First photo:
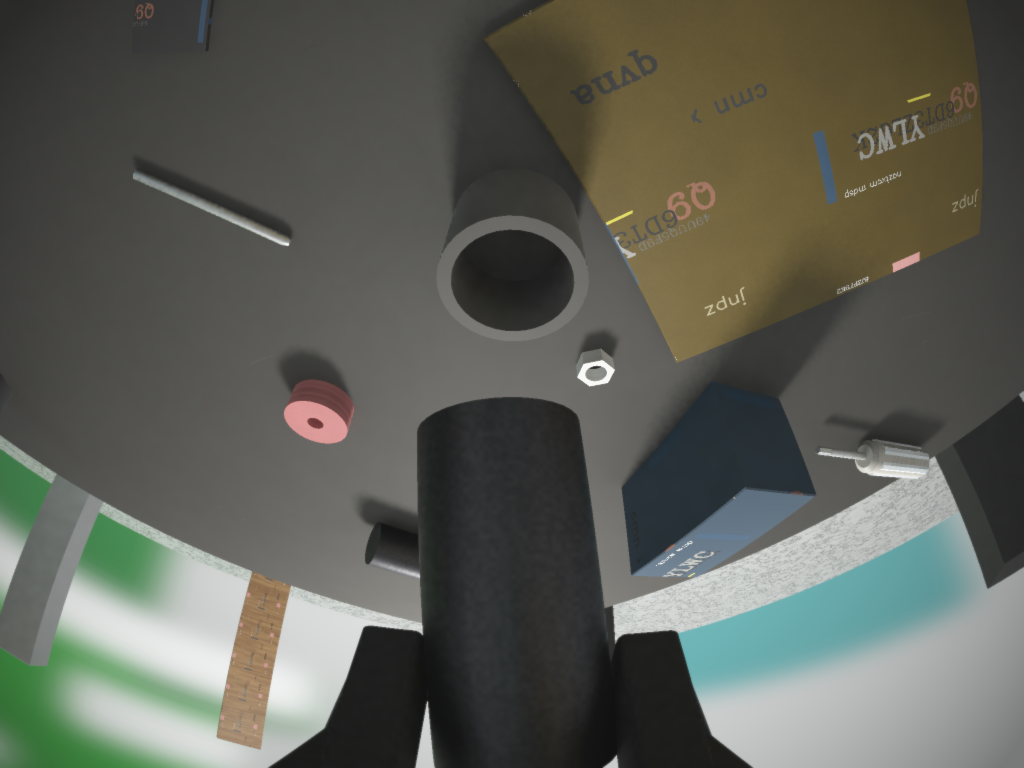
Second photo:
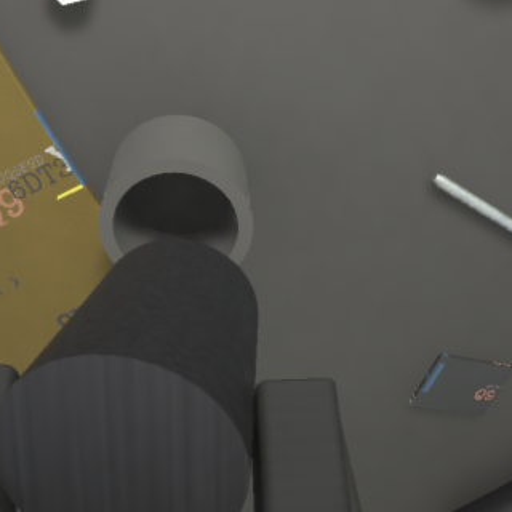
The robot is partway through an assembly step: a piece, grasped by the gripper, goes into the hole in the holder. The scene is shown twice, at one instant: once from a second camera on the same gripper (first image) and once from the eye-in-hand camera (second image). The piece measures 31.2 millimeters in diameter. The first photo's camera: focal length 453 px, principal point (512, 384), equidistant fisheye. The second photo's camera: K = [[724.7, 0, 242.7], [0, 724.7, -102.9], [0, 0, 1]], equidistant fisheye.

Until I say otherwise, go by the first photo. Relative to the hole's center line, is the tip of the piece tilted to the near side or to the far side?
Near side
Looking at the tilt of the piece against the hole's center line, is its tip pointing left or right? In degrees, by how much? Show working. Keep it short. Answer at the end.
Tip at (498, 432)
50 mm back along its center line: (520, 701)
If it were straight, that would be at (484, 709)
The difference has a component of 38.5 px right
At about 6.45 px/mm, that's 38.5 / 6.45 = 6.0 mm
Its rear end leans asin(6.0 / 50) = 7° that way, so its tip points left
So: 7° left
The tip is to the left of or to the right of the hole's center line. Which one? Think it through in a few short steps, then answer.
Tip at (498, 432), hole at (512, 284)
Gap along the axis ≈ 43.8 mm
Pushed straight in, it lands at (506, 296)
Its miss has a component of 5.1 px left
Scale that way ≈ 3.89 px/mm
Offset = 5.1 / 3.89 = 1.3 mm
So: Left
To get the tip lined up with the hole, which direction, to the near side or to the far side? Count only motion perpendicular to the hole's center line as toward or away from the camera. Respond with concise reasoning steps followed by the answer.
The first photo: tip at (498, 432), hole at (512, 284)
The second photo: tip at (177, 313), hole at (175, 228)
Let g be the gap along the axis, d the offset away from the first photo's camera, and s the offset to the right in the first photo
s ≈ -1.3 mm
In the first photo it looks 28.1 mm out along the axis: 0.57 g + 0.82 d + 0.01 s = 28.1
In the second photo it looks 17.2 mm out along the axis: 0.47 g - 0.88 d - 0.02 s = 17.2
Solving: g = 43.8 mm, d = 3.9 mm
So: Near side
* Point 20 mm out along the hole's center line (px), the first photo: (510, 335)
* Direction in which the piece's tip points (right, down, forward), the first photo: [-0.08, -0.88, 0.46]
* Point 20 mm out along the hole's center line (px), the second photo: (173, 268)
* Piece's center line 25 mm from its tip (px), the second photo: (159, 360)
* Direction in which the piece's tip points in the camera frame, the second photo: [0.04, 0.23, 0.97]
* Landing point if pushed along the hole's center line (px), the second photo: (181, 214)
